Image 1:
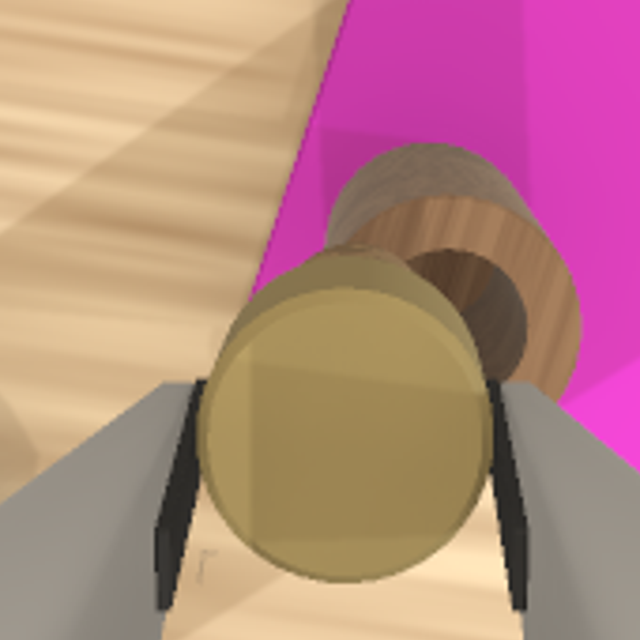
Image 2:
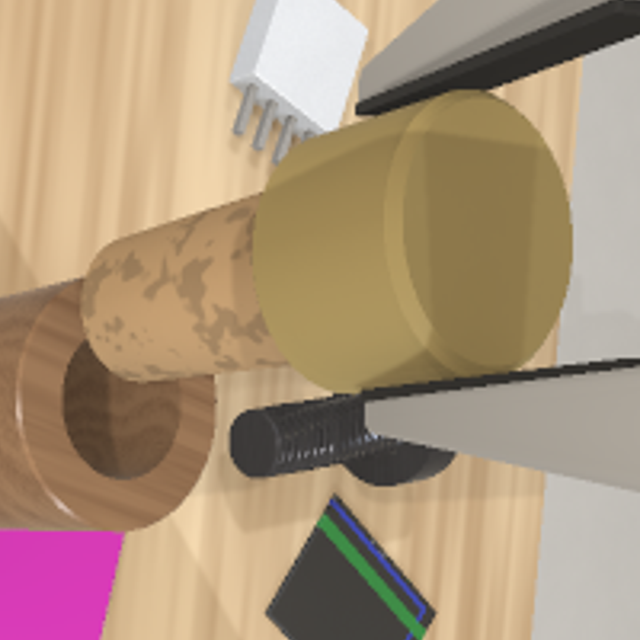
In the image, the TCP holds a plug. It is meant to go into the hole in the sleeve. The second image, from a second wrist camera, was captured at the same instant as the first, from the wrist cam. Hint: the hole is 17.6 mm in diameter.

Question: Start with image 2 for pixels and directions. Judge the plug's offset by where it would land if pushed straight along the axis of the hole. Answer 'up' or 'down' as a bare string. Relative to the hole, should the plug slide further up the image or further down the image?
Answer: down
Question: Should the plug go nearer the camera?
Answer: Yes
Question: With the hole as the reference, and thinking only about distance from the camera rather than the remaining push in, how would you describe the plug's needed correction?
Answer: Closer to the camera
